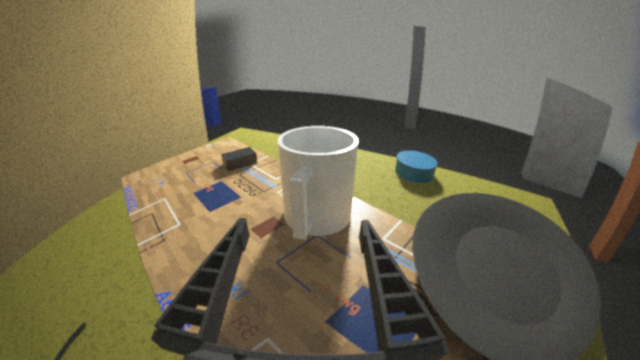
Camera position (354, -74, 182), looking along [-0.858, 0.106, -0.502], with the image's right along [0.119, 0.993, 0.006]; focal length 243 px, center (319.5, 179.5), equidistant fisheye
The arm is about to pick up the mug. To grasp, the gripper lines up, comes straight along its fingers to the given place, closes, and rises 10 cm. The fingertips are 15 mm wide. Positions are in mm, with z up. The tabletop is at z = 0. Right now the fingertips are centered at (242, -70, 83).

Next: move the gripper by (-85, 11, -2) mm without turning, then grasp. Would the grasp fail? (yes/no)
no

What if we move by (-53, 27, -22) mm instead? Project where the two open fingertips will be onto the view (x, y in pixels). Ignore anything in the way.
(291, 204) and (372, 204)

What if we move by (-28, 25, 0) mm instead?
(287, 199) and (383, 199)

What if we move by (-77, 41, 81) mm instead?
(303, 73) and (390, 77)

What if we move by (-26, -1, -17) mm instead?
(254, 221) and (346, 222)

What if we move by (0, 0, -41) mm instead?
(258, 268) and (353, 270)

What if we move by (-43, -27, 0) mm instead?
(222, 191) and (310, 192)

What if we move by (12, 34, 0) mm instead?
(303, 237) and (417, 235)
